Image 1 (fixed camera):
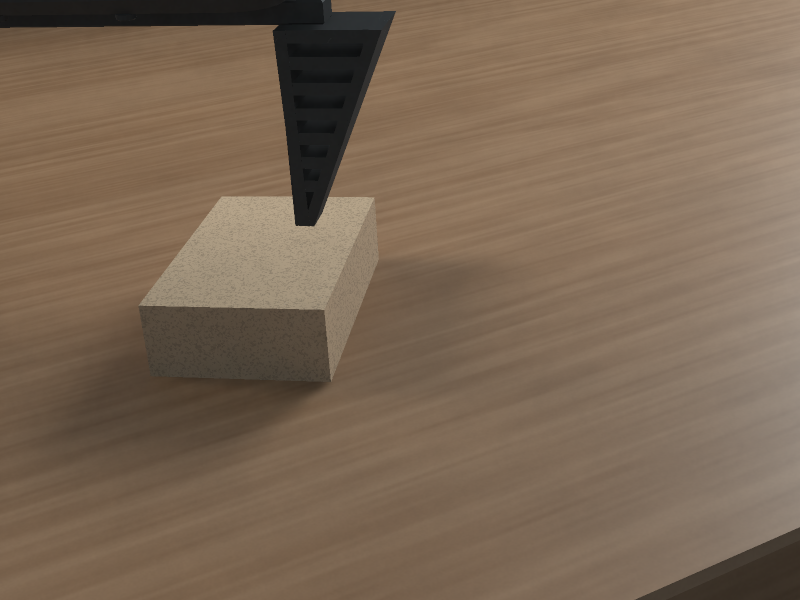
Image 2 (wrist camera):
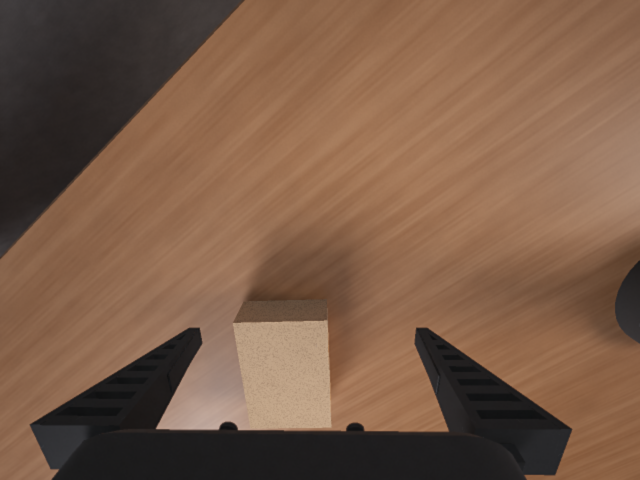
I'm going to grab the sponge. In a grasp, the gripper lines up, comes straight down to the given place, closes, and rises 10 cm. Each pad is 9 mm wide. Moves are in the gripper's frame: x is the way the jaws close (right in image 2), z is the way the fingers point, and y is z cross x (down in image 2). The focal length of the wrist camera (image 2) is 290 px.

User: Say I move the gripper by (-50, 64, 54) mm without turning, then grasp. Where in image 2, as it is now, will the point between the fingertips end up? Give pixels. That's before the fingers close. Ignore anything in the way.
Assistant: (246, 360)

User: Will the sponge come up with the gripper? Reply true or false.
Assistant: false
